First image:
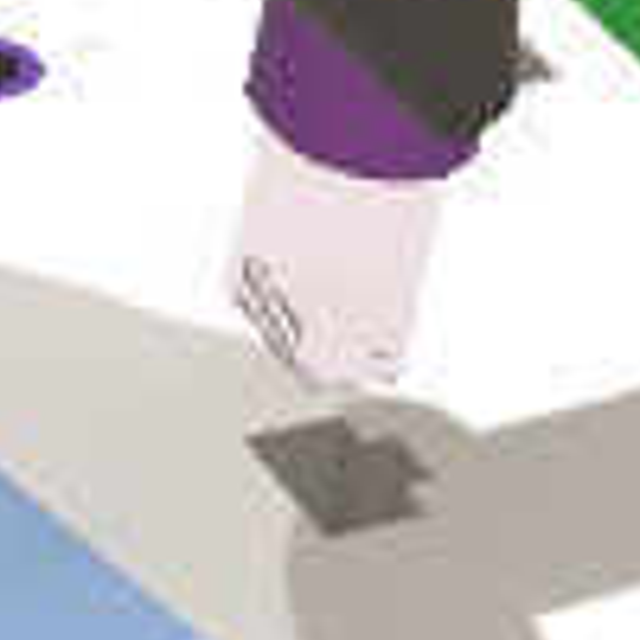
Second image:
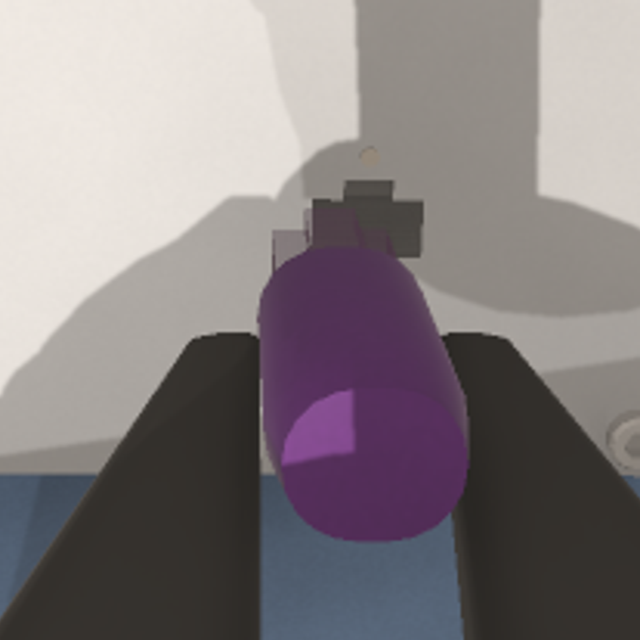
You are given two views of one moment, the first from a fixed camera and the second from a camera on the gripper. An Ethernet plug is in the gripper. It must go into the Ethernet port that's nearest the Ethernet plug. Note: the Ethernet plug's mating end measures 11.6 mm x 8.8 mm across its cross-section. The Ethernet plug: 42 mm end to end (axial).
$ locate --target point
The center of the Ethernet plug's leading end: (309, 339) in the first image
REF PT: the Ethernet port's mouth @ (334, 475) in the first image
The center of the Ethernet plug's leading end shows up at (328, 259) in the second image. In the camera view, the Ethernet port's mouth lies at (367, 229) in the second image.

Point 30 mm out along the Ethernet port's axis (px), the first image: (361, 48)
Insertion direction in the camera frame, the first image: [-0.02, 0.87, 0.49]
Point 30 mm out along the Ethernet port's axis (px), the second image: (398, 393)
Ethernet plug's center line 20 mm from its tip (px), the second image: (346, 338)
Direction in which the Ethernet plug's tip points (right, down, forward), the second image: [-0.01, -0.15, 0.99]
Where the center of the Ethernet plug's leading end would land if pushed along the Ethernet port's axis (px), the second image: (324, 227)
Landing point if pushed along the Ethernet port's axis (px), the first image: (303, 437)
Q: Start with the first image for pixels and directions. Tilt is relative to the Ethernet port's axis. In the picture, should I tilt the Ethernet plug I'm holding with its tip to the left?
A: No
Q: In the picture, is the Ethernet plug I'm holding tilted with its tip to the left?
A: Yes
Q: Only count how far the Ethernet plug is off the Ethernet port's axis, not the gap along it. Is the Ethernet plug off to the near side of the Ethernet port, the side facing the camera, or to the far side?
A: far
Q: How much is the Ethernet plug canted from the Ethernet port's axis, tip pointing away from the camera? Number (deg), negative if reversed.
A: -3.8
